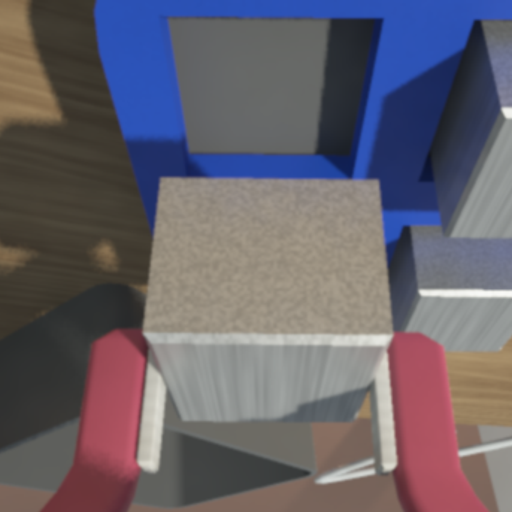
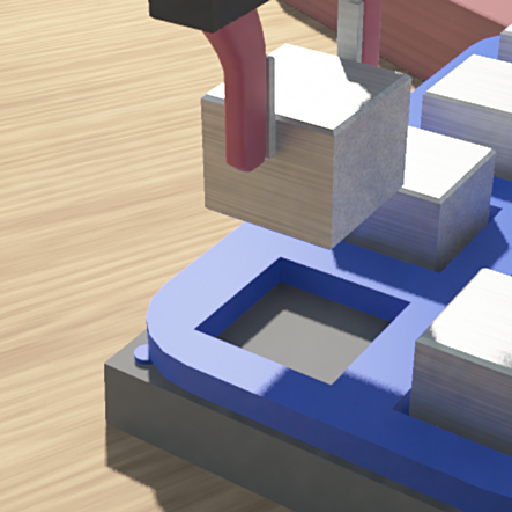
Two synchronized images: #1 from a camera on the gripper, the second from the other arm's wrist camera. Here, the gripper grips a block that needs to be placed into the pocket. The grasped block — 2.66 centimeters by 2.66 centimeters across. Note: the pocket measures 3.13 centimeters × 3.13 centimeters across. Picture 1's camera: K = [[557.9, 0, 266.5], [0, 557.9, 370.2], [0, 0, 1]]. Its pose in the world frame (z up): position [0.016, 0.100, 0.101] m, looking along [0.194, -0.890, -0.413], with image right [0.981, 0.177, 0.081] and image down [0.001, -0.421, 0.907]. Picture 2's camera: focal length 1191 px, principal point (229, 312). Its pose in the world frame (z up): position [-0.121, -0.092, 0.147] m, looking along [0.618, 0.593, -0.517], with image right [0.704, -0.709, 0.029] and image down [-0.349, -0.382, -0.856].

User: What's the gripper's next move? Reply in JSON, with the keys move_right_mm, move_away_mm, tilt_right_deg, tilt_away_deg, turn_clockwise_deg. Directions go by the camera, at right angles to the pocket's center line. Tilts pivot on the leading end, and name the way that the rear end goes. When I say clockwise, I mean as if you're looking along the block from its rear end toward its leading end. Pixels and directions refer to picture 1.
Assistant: {"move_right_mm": 0.0, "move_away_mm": 0.0, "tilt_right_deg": 0, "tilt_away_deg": 0, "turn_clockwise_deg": 0}
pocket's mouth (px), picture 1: (270, 111)
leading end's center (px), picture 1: (268, 241)
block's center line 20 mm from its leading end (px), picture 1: (267, 366)
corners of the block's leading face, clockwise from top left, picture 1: (169, 177), (370, 179), (344, 289), (192, 288)
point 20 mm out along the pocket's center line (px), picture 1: (269, 207)
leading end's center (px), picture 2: (305, 199)
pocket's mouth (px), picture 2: (303, 315)
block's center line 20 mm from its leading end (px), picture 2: (307, 100)
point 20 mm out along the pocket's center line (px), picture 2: (305, 228)
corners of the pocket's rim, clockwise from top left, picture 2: (193, 329), (280, 256), (411, 302), (331, 384)
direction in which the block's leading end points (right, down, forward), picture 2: [0.02, 0.82, 0.58]
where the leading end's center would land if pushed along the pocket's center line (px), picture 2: (303, 315)
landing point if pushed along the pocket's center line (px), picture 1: (270, 111)
